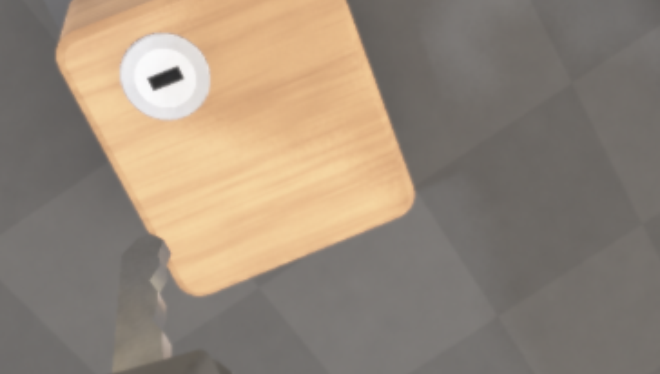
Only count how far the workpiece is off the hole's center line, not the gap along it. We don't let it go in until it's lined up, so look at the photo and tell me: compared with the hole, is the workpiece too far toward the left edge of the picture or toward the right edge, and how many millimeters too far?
Toward the left edge, 3.6 mm
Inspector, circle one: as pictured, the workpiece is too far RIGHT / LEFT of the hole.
Left
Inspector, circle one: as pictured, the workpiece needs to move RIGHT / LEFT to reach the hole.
Right
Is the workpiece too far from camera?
No
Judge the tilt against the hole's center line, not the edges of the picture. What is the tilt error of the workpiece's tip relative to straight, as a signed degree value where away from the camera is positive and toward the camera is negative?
-5°
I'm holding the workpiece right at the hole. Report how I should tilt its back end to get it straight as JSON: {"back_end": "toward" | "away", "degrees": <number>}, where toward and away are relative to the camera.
{"back_end": "toward", "degrees": 5}
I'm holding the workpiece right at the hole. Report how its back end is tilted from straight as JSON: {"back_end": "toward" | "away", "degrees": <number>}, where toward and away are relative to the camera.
{"back_end": "away", "degrees": 5}
